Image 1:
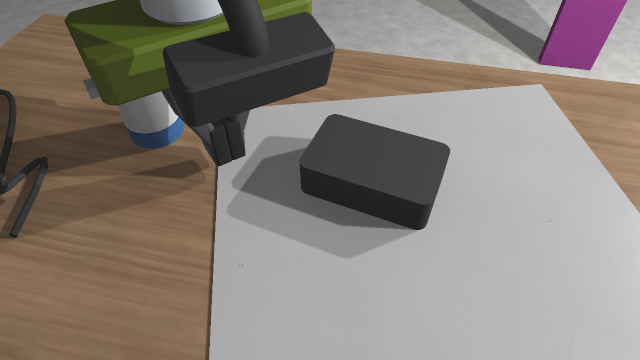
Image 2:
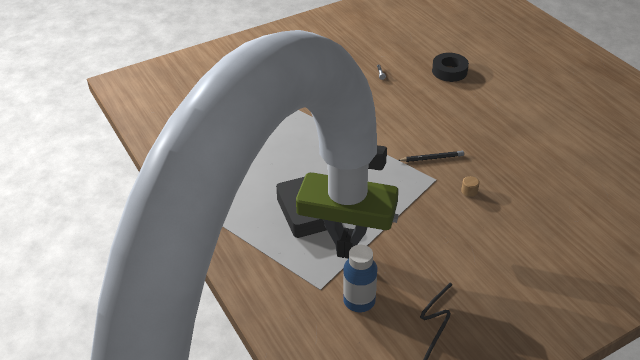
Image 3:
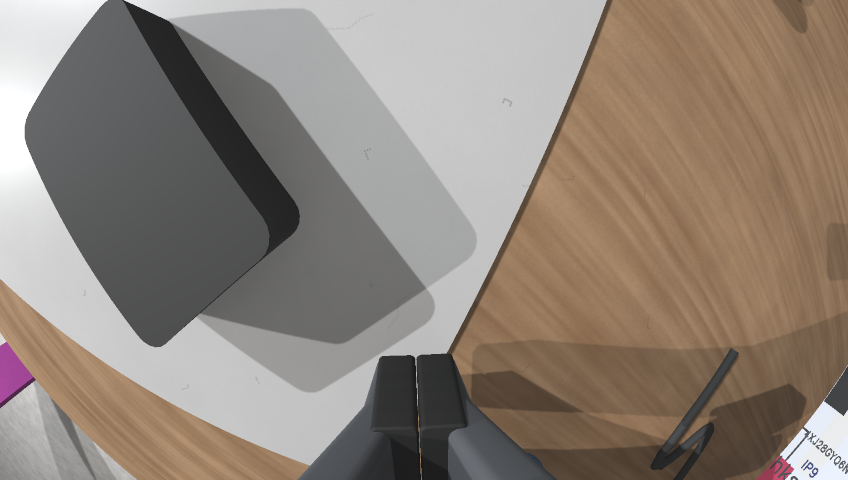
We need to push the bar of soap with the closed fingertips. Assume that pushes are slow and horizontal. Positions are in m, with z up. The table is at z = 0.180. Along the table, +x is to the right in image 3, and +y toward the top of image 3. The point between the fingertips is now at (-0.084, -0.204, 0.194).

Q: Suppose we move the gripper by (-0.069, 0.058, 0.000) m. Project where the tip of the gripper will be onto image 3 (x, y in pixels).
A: (166, 196)

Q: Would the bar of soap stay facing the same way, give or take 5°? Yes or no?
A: Yes

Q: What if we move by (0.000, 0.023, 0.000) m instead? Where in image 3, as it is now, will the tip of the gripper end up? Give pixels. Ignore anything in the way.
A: (416, 321)

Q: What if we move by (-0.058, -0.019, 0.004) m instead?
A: (238, 434)
